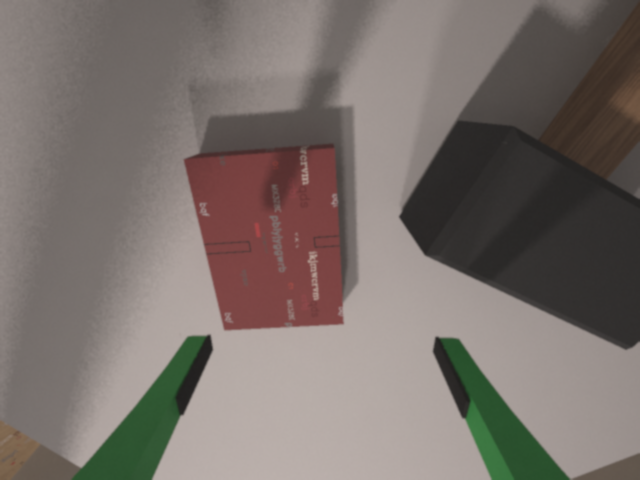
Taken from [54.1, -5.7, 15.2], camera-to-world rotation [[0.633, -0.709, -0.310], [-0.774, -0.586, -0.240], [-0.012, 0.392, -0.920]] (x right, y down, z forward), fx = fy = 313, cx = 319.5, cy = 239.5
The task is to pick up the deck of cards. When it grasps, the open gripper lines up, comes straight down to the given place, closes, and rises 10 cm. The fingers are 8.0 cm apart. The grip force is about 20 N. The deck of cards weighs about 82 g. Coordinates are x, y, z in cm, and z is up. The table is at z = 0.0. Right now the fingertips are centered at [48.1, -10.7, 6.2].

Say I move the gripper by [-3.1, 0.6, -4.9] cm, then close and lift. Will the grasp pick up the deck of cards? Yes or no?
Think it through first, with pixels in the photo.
Open fingertips: [201, 308] and [351, 309]
Their height above the table: 1.3 cm
Way in: clear.
The fingers overlap it by 0.5 cm from their tips.
Width at the pads: 6.3 cm
Once gripped, the pads press on it head-on.
Weight: about 82 g
Center of mass: [275, 243], 3.6 cm horizontally from the middle of where it's gripped
The pads can hold that.
Answer: Yes
